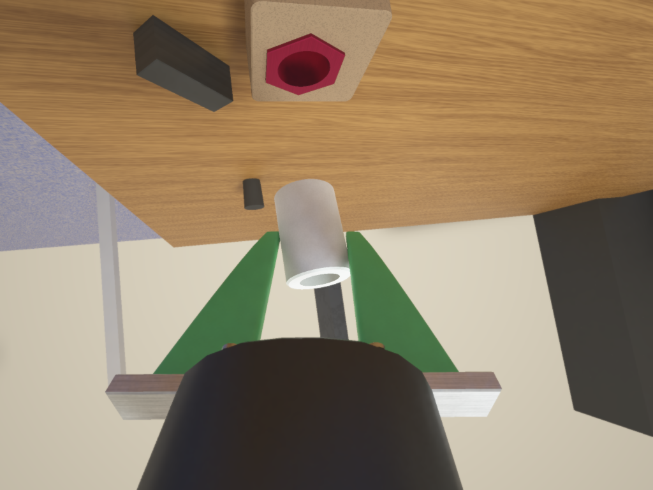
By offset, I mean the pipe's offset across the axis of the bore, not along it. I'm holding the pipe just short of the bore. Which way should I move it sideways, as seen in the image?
Right.
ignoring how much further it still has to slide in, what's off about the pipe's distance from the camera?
it's too close
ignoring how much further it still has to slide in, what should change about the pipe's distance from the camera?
make it farther
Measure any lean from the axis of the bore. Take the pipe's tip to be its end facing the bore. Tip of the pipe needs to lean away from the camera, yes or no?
No
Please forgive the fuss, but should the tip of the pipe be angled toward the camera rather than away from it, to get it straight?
Yes
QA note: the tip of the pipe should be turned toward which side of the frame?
Right
